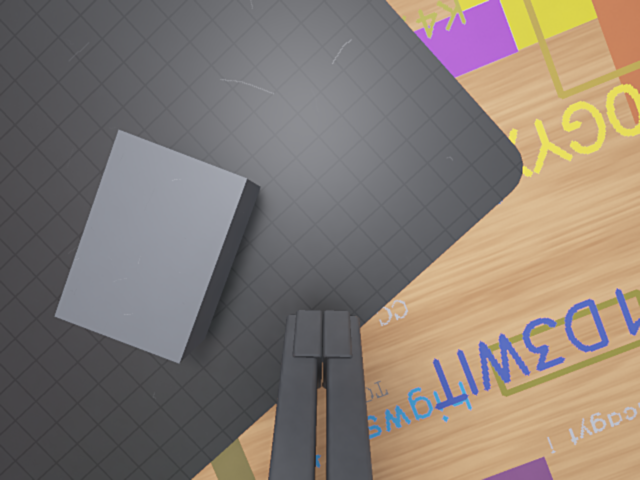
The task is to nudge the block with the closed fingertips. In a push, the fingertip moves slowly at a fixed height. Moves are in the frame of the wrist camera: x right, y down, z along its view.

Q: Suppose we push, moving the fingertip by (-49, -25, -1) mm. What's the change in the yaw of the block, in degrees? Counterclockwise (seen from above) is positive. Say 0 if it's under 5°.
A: 0

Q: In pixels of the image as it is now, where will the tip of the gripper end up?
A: (194, 262)

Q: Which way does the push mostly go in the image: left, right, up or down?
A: left

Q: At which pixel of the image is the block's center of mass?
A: (166, 246)
